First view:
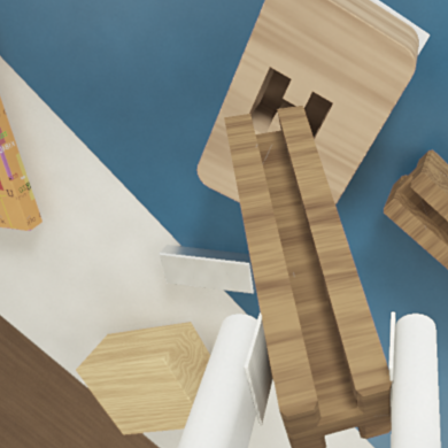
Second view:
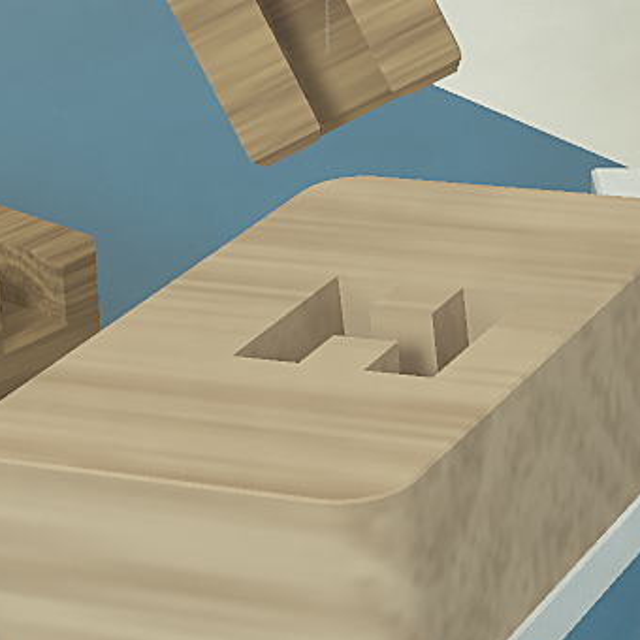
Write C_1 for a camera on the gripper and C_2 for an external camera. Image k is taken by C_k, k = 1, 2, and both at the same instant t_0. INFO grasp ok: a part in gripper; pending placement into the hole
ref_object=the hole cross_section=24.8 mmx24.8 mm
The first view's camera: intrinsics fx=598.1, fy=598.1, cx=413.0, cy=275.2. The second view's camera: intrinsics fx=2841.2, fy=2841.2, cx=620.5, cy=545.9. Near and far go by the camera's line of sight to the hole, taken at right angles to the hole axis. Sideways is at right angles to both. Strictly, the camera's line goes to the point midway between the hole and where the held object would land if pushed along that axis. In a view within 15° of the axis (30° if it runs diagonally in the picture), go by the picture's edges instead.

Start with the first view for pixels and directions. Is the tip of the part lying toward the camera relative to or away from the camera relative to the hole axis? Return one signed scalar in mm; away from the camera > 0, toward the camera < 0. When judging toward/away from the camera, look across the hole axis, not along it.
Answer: -0.3
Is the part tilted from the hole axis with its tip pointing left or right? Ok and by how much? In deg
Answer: left, 25°
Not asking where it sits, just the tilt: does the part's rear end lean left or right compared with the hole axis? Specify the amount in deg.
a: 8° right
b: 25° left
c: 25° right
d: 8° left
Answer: c
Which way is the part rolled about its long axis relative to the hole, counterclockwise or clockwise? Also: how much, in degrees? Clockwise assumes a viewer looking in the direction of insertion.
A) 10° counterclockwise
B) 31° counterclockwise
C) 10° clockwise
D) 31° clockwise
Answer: B
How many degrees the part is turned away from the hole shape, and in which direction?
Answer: 31° counterclockwise
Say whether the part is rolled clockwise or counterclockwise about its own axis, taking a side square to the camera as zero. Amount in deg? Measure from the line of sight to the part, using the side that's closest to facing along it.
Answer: clockwise, 3°
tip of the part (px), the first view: (269, 140)
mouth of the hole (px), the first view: (288, 113)
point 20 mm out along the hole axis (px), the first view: (274, 136)
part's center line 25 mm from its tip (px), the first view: (282, 190)
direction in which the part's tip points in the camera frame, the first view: [-0.30, -0.75, 0.59]
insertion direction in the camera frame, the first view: [0.06, -0.60, 0.80]
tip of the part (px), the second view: (364, 112)
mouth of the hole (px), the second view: (383, 324)
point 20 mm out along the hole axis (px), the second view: (363, 154)
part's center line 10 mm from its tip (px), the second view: (321, 28)
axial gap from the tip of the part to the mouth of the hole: 24.9 mm
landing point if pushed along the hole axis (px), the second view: (388, 326)
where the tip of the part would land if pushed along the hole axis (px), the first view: (286, 111)
